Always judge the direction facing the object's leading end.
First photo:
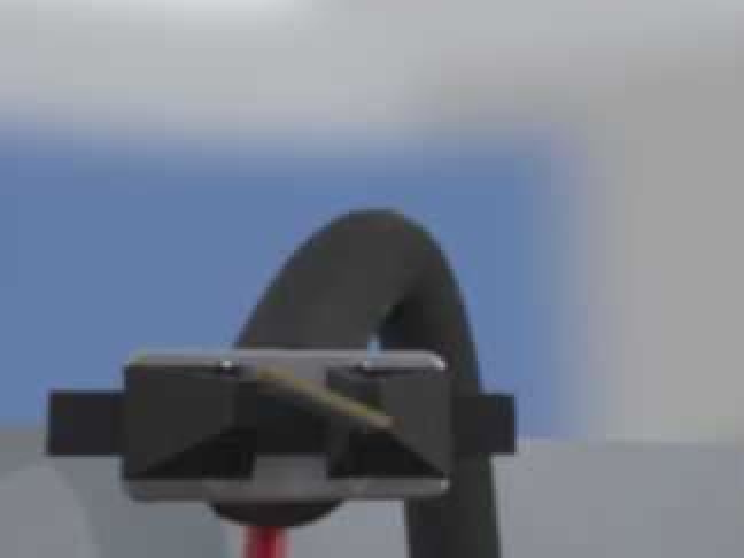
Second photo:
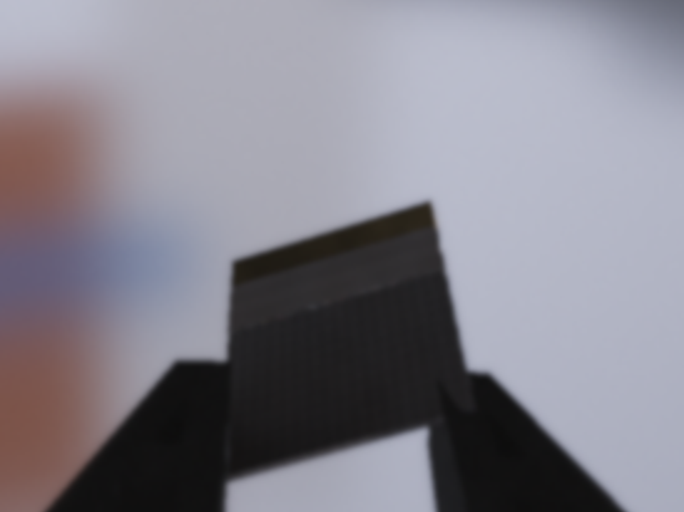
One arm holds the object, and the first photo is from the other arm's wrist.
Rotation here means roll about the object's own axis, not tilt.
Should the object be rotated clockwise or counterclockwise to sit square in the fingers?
Counterclockwise
